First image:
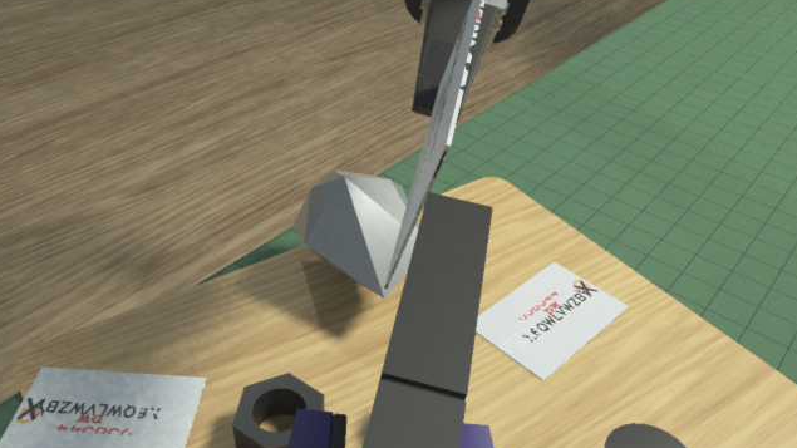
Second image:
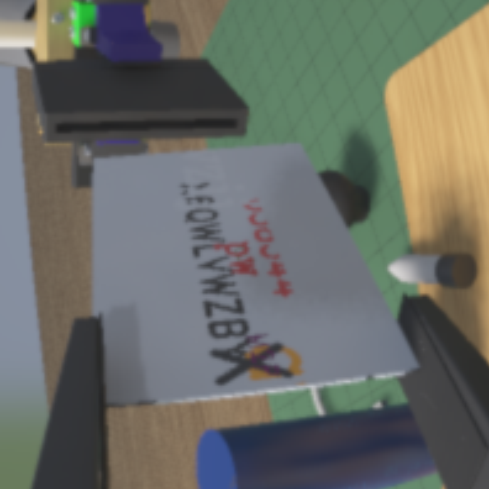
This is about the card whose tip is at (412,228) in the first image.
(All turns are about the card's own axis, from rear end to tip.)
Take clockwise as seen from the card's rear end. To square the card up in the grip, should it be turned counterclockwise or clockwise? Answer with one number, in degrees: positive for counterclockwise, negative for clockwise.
-3
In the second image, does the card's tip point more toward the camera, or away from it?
away
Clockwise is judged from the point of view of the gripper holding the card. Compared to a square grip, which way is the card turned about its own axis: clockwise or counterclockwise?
counterclockwise
